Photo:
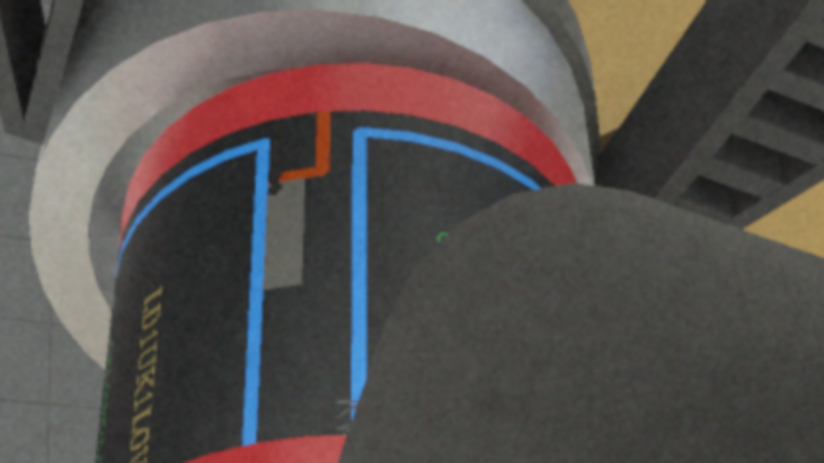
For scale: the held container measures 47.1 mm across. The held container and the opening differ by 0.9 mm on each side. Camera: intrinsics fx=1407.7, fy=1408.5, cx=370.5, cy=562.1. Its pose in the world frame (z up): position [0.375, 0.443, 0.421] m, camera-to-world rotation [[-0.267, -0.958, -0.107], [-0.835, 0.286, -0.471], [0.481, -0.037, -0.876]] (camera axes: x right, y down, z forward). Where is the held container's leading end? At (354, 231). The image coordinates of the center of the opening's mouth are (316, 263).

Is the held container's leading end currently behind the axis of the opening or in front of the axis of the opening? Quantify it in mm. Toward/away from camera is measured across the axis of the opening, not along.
7.0 mm in front
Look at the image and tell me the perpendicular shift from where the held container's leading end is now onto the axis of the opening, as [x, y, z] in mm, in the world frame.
[-3.3, 2.1, -7.1]
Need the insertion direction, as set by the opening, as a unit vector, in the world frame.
[0.72, -0.51, -0.48]
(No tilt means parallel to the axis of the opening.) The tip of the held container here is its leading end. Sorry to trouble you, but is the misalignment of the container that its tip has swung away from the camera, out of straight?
No
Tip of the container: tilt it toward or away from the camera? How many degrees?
Away, 6°
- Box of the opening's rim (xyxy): [89, 68, 541, 413]
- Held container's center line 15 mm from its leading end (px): (354, 347)
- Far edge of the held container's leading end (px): (349, 358)
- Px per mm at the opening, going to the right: 9.2
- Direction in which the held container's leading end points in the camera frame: [0.00, -0.87, 0.49]
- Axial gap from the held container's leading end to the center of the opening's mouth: 2.7 mm
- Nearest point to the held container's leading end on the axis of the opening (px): (315, 280)
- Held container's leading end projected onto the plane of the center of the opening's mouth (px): (354, 213)
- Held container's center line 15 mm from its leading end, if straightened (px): (353, 335)
